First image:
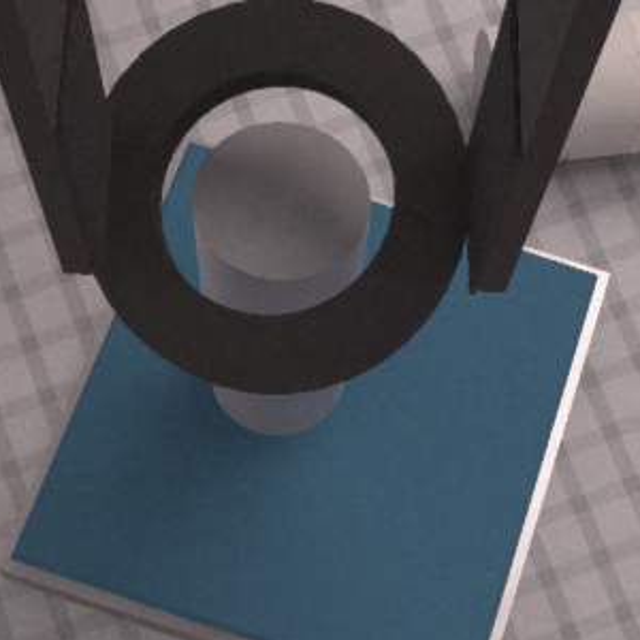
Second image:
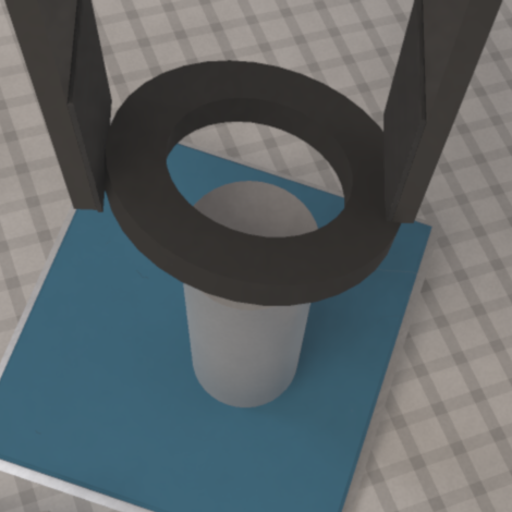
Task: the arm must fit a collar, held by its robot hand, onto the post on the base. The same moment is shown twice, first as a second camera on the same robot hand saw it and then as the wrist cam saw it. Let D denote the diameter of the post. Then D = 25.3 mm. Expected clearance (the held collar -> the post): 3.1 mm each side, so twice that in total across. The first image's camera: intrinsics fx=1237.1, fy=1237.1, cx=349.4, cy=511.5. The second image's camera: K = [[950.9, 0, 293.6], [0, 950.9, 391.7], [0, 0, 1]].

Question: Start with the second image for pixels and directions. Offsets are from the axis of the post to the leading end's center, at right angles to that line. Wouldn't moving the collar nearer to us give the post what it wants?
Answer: Yes
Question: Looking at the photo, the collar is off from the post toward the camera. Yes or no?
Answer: No
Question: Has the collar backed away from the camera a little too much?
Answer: Yes
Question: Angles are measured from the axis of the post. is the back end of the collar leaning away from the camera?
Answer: yes
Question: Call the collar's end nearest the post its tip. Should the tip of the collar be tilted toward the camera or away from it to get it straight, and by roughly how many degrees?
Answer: Away from the camera, 16°
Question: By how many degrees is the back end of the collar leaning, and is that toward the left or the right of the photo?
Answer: 8°, toward the right.
